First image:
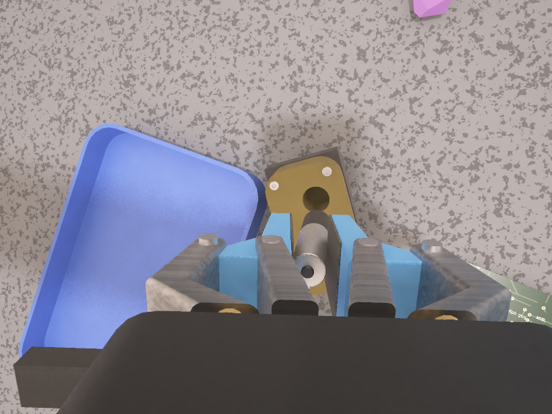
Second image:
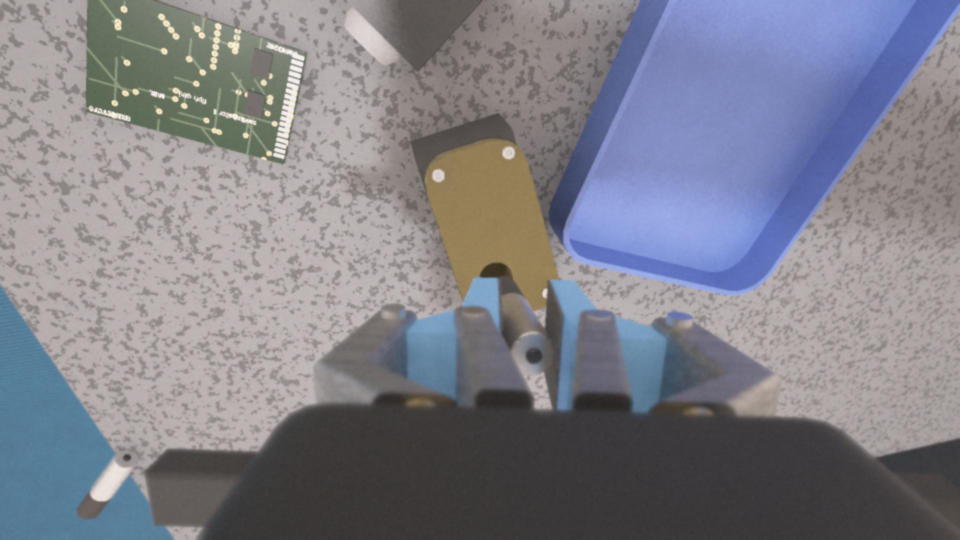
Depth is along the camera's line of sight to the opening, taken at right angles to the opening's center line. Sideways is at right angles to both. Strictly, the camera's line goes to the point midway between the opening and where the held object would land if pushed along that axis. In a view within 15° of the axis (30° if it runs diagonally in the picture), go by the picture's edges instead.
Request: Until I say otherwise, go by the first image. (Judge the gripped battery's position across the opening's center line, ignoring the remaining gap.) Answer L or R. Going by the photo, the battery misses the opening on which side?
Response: R
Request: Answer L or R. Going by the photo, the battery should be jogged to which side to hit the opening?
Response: L
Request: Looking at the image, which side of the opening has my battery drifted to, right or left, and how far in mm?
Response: Right, 2.4 mm
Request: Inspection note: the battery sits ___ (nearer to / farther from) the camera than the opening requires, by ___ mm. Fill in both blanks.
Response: Farther from, 2.5 mm
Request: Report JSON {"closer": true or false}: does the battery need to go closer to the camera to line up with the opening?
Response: {"closer": true}
